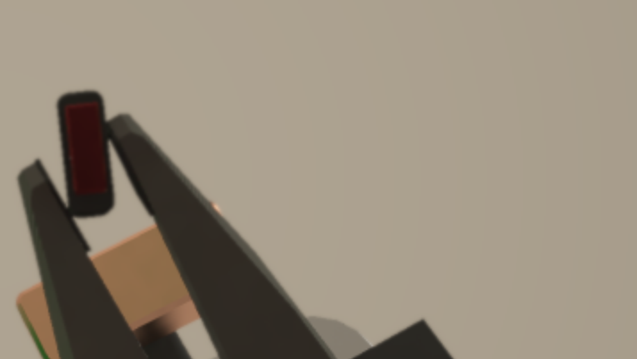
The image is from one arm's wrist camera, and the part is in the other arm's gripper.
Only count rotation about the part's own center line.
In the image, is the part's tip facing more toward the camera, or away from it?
toward
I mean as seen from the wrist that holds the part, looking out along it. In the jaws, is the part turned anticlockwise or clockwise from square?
anticlockwise
